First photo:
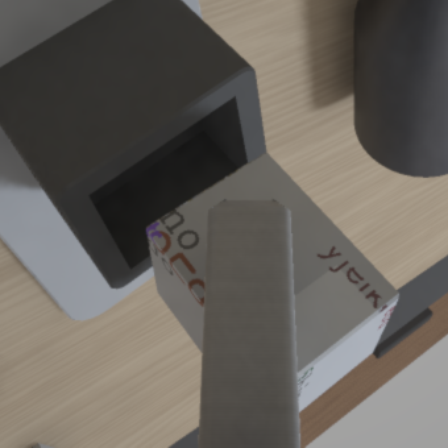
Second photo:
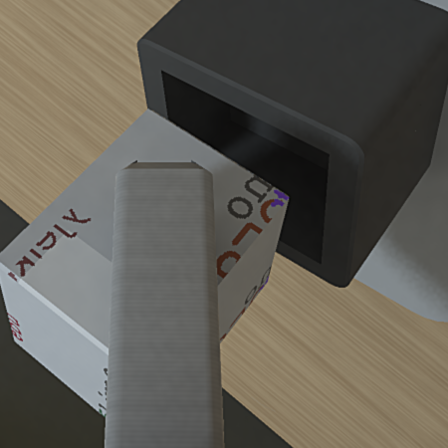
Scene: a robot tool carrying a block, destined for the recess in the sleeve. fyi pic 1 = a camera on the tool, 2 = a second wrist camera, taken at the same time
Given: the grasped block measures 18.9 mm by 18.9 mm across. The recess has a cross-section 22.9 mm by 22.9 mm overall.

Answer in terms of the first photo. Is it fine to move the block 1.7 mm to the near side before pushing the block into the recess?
No. Swing the block's back end 3° to the near side, pivoting on its leading end. Roll it 7° counterclockwise, as seen from its back end. Then make that move, and guide it straight in.

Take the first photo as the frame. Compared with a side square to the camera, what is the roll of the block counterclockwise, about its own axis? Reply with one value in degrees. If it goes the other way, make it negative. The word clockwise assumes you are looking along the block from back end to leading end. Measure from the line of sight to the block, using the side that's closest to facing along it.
-17

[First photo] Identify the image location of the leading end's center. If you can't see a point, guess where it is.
(208, 223)

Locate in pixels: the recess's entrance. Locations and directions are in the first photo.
(179, 188)

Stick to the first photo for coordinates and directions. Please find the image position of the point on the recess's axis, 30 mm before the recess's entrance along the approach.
(321, 356)

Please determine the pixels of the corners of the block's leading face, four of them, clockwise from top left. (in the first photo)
(144, 226), (265, 150), (259, 220), (155, 290)

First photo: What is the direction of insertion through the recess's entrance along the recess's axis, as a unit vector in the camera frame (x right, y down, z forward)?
[-0.60, -0.62, 0.52]

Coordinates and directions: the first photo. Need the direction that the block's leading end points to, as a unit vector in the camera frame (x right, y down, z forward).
[-0.60, -0.64, 0.48]

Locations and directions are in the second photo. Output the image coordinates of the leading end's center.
(211, 196)

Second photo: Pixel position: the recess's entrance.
(243, 169)

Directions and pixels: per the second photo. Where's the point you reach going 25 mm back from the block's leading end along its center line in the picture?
(69, 356)

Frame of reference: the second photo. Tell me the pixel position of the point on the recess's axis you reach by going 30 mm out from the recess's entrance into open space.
(83, 360)

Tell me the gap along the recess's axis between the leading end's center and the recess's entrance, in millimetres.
6.2 mm

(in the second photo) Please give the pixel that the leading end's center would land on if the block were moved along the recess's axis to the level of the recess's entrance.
(241, 160)

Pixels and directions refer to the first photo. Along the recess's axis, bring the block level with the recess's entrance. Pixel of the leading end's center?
(183, 193)
